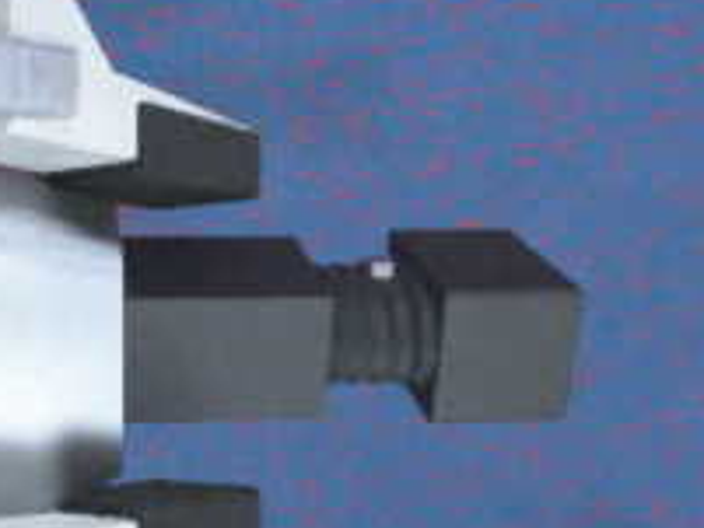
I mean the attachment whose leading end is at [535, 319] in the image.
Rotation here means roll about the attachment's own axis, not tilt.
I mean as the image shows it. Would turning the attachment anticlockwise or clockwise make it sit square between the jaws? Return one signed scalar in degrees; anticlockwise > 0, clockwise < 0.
23.3
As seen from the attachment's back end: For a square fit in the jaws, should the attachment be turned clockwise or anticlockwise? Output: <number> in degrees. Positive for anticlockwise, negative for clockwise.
23.3
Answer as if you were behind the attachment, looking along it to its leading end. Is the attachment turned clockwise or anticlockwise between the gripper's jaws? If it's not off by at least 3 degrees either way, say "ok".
clockwise
